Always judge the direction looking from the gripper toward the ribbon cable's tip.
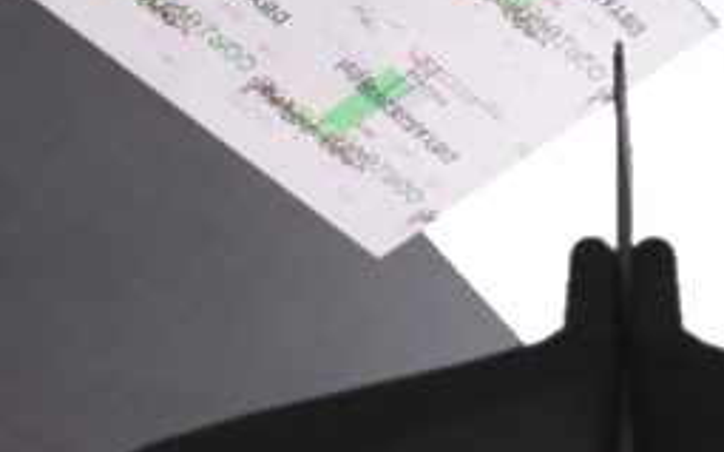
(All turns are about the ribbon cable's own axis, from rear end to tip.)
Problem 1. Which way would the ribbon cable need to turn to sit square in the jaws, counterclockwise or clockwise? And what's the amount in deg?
4° clockwise
